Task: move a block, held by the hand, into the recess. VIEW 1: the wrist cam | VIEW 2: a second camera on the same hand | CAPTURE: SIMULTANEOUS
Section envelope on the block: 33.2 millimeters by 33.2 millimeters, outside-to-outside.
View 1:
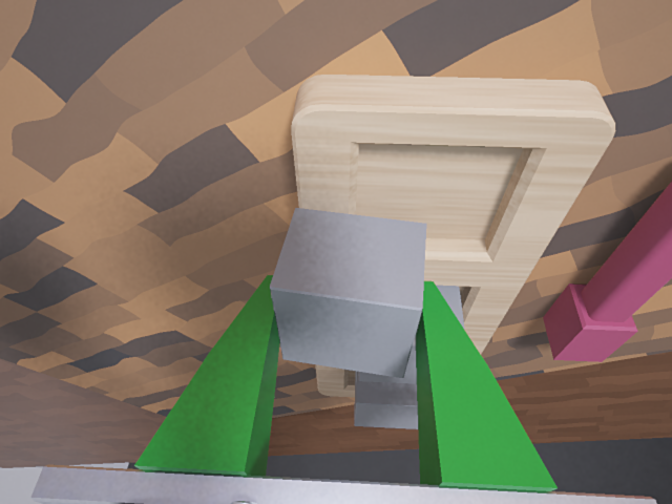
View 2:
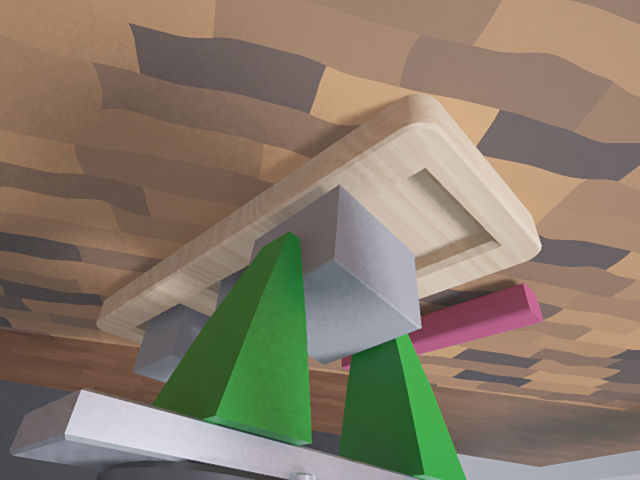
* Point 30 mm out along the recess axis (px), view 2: (409, 327)
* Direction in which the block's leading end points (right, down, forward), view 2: [0.08, -0.71, 0.70]

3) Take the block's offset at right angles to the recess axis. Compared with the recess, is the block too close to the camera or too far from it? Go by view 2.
Too close

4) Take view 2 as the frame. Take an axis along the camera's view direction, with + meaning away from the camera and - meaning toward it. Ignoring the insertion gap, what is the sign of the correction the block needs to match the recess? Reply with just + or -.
+

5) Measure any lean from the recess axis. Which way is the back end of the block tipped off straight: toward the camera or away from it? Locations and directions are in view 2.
The back end is tipped toward the camera.

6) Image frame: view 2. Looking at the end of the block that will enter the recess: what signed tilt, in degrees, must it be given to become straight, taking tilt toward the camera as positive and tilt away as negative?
7.8°
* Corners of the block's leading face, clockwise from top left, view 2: (257, 239), (339, 184), (411, 252), (329, 293)
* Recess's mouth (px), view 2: (402, 240)
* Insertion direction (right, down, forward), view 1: [0.05, -0.80, 0.60]
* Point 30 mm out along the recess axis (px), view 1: (441, 308)
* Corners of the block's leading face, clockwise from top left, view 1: (297, 207), (424, 223), (408, 298), (304, 283)
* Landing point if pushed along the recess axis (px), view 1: (358, 235)
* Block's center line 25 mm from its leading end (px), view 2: (328, 316)
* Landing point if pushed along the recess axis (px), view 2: (334, 225)
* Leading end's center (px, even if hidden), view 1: (357, 256)
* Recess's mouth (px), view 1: (431, 210)
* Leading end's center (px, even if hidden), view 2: (334, 246)
